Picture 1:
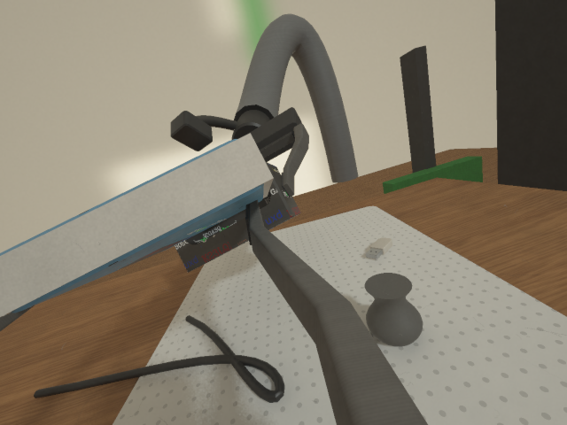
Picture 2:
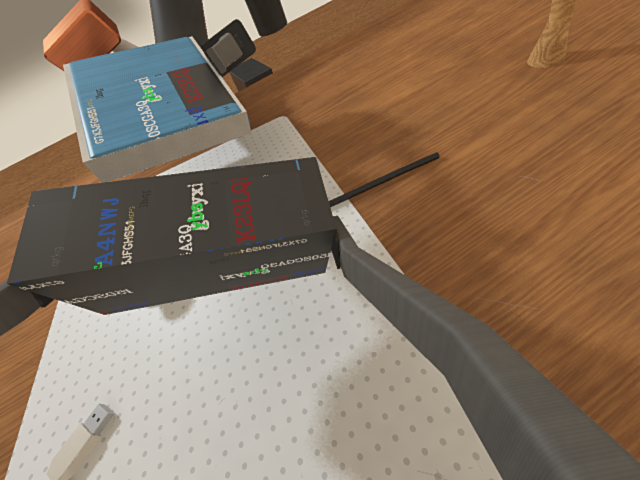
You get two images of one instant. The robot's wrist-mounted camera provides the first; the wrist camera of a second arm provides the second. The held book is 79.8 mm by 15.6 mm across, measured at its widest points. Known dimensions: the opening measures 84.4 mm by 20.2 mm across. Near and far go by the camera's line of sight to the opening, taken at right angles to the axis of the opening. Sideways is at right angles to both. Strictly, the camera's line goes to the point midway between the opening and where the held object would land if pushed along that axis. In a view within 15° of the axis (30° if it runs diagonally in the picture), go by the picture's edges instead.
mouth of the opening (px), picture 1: [224, 214]
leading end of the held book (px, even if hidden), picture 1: [208, 214]
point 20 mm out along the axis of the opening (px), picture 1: [211, 216]
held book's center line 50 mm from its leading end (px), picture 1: [183, 217]
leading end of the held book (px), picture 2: [178, 145]
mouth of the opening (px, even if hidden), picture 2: [193, 200]
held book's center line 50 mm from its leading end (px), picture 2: [154, 96]
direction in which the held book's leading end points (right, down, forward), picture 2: [0.50, 0.74, -0.44]
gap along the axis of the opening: 35.8 mm
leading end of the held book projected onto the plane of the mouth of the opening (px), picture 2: [178, 203]
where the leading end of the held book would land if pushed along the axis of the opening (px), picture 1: [231, 211]
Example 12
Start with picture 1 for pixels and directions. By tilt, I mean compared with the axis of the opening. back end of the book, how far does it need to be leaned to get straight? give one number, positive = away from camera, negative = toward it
+18°
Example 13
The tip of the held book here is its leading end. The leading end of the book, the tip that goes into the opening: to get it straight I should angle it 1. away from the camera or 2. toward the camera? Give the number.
2
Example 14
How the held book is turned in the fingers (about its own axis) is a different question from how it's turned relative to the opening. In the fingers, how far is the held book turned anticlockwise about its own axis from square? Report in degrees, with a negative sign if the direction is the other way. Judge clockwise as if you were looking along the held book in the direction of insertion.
20
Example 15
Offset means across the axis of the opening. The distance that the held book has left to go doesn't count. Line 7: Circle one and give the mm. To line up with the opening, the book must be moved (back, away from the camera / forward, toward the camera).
Back, away from the camera, 6.5 mm
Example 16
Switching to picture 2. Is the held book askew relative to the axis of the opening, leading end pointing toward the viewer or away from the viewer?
toward
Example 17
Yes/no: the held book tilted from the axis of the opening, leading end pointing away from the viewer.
no
